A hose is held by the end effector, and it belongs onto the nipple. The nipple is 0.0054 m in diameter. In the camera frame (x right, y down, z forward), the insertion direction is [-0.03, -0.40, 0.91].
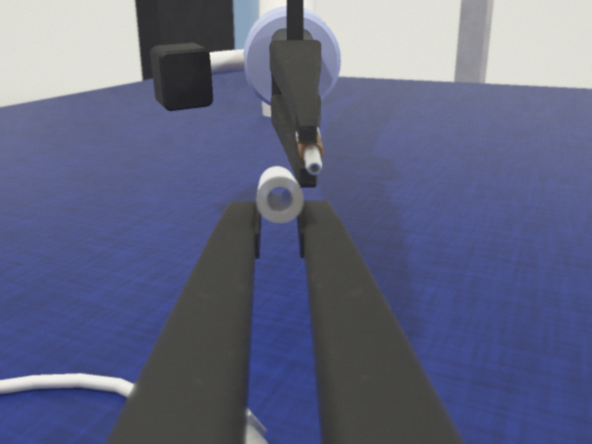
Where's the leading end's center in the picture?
[277, 184]
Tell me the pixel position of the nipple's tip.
[314, 168]
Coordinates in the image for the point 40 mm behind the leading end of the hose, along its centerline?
[279, 197]
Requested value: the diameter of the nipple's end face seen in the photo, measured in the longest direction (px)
13 px
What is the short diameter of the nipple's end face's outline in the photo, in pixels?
12 px
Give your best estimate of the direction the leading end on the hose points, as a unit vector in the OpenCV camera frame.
[-0.04, -0.13, 0.99]
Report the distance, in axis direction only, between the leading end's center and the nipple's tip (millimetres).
15 mm
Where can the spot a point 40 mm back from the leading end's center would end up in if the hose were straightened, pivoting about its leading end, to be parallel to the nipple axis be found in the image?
[277, 244]
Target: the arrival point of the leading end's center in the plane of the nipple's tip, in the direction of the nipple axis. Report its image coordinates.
[276, 167]
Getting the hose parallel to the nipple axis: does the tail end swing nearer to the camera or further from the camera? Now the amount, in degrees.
further, 16.2°
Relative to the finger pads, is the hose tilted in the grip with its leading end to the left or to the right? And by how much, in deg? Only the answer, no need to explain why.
left, 0.9°
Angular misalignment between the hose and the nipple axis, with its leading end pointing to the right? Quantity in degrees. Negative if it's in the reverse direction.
-2.3
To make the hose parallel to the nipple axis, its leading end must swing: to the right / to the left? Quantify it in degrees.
right, 2.3°
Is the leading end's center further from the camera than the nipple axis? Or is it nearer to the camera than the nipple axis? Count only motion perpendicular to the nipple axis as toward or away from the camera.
nearer
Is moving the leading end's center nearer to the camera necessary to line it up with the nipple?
no
